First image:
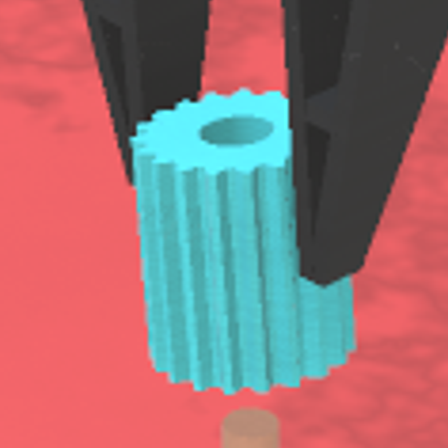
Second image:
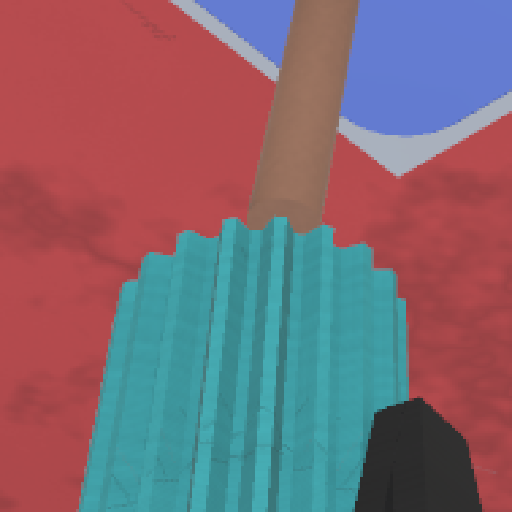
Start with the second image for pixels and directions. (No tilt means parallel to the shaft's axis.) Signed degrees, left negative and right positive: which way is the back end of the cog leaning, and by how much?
+5°
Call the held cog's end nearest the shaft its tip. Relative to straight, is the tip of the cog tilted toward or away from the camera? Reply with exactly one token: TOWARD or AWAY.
AWAY
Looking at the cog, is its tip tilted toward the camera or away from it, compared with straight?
away
